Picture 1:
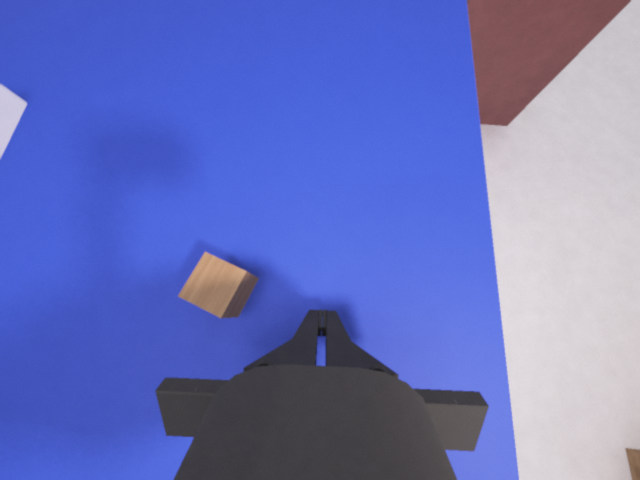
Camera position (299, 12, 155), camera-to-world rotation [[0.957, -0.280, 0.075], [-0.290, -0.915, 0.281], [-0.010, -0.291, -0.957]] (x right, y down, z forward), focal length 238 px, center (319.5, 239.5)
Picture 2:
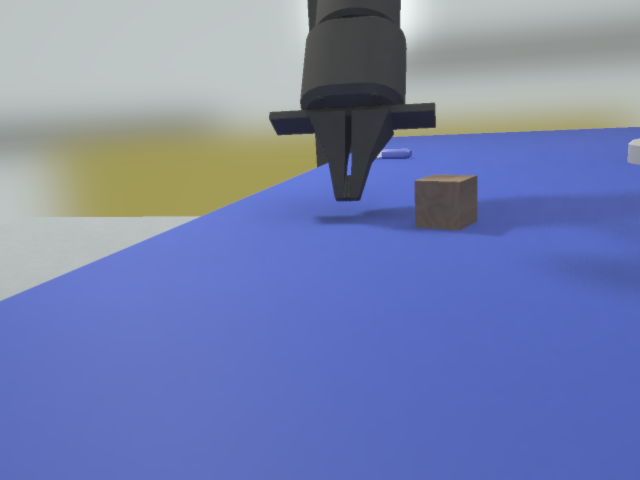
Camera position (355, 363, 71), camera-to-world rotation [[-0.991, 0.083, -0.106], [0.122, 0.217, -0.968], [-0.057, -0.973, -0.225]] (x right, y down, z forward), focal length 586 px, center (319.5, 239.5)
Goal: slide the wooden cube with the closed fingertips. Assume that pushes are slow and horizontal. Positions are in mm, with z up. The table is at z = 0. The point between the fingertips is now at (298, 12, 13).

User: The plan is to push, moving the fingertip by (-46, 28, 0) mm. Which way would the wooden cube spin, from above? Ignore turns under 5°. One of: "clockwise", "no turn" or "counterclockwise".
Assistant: no turn
